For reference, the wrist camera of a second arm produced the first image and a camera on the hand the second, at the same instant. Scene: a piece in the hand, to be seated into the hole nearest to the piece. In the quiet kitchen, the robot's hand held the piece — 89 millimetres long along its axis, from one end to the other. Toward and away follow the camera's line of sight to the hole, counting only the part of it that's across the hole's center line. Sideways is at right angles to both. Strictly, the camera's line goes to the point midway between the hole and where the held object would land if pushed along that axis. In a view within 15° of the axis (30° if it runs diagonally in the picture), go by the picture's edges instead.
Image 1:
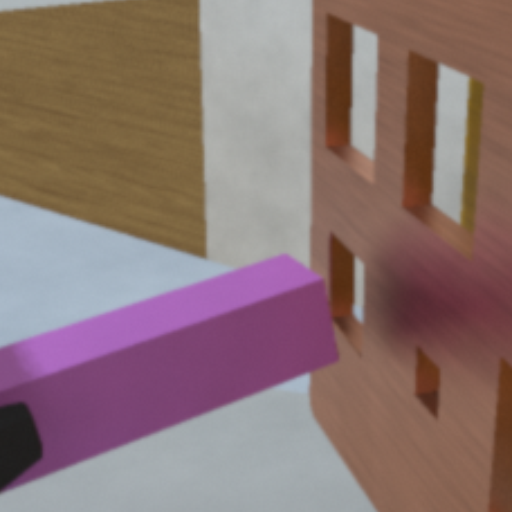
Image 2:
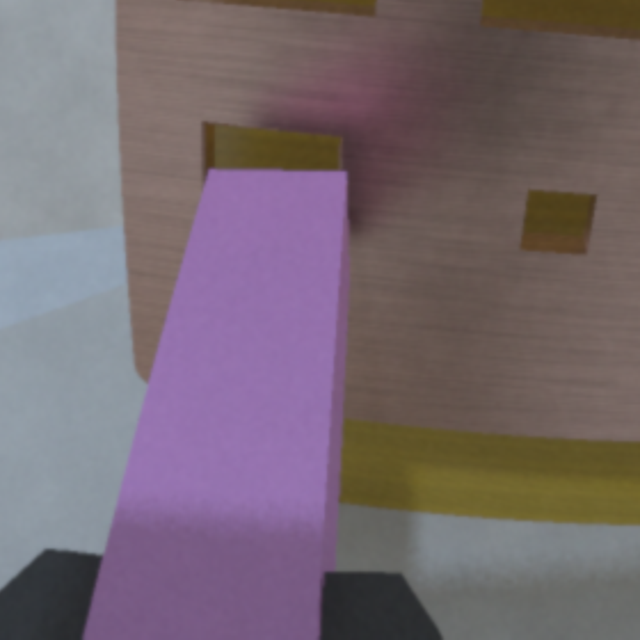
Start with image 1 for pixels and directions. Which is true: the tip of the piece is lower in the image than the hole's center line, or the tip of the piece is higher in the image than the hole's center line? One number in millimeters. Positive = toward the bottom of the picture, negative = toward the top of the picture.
1.8

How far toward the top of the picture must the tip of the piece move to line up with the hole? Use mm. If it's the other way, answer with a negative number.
1.8

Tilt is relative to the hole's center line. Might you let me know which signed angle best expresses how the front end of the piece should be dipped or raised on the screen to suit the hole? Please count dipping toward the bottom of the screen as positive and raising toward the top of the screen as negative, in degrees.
+12°

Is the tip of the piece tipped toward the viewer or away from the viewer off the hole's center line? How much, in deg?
away, 2°

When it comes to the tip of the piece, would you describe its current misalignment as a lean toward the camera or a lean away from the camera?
Away

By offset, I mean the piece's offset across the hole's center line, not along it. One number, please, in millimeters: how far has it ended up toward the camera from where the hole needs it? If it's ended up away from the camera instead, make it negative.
+3.5 mm

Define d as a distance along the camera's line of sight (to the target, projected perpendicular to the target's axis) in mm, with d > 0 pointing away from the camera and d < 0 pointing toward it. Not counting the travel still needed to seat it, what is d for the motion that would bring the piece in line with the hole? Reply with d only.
3.5

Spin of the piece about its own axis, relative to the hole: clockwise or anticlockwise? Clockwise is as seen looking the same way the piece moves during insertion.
anticlockwise

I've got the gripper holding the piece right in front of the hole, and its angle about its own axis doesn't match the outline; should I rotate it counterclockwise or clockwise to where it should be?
Rotate it 3° clockwise.
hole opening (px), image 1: [345, 293]
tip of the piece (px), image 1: [313, 305]
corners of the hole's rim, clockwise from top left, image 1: [330, 232], [363, 265], [361, 356], [329, 317]
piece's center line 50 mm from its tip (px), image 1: [83, 388]
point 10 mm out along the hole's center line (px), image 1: [302, 298]
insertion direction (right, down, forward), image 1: [0.90, -0.10, 0.42]
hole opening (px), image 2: [269, 194]
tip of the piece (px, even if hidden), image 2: [281, 223]
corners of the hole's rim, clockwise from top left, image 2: [203, 123], [339, 138], [334, 261], [205, 244]
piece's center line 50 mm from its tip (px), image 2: [239, 505]
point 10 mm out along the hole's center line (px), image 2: [254, 223]
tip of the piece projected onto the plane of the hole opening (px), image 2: [293, 198]
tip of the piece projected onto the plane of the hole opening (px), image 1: [351, 300]
